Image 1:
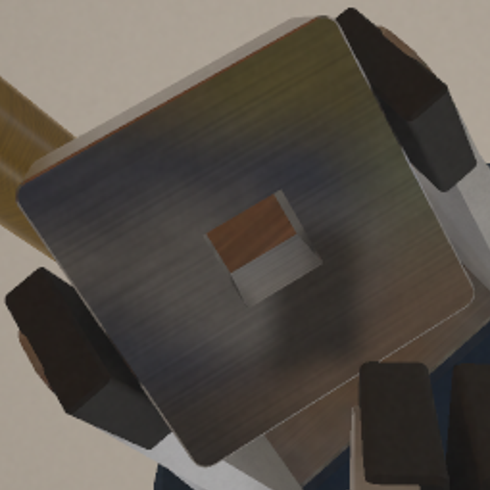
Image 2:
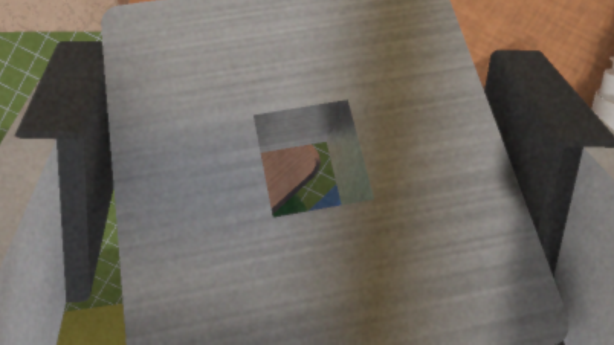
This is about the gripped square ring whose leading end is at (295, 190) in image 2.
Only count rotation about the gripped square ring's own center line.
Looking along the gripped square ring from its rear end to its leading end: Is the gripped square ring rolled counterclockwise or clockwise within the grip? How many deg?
Counterclockwise, 10.4 deg
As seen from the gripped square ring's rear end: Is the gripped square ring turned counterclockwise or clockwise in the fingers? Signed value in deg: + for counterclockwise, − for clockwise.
10.4
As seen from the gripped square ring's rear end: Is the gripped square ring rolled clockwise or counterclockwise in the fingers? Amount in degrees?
Counterclockwise, 10.4 deg
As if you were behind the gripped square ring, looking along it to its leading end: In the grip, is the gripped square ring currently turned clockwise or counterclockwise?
Counterclockwise
